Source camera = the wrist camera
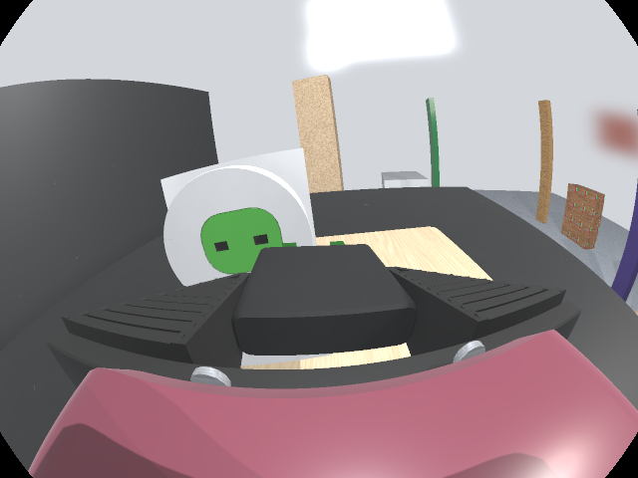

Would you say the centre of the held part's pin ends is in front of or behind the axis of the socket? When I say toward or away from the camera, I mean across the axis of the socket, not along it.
in front

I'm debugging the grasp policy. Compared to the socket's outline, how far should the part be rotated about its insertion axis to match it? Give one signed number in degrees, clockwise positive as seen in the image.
-7°

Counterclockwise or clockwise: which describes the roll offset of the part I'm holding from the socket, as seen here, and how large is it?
Clockwise, 7°.

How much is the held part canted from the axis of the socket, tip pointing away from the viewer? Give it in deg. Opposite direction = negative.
2

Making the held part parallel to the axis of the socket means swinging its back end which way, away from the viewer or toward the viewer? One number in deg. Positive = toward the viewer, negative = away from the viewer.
-2

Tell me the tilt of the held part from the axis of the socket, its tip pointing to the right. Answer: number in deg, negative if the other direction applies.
3

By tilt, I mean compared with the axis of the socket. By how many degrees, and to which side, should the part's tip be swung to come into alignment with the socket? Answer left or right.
3 degrees, left

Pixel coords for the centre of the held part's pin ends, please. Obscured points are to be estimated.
(313, 245)

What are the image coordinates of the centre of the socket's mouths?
(240, 243)

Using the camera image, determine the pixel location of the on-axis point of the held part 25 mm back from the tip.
(317, 268)

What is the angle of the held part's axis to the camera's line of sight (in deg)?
20°

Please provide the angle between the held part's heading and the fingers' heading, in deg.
0°

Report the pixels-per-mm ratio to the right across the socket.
1.9

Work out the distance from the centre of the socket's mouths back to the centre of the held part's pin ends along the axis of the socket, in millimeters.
11.0 mm

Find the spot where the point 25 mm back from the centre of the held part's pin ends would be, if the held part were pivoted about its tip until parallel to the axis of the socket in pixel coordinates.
(320, 270)

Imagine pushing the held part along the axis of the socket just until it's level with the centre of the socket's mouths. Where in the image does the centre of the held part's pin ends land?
(311, 237)

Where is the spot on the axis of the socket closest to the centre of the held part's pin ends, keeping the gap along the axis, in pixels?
(236, 251)
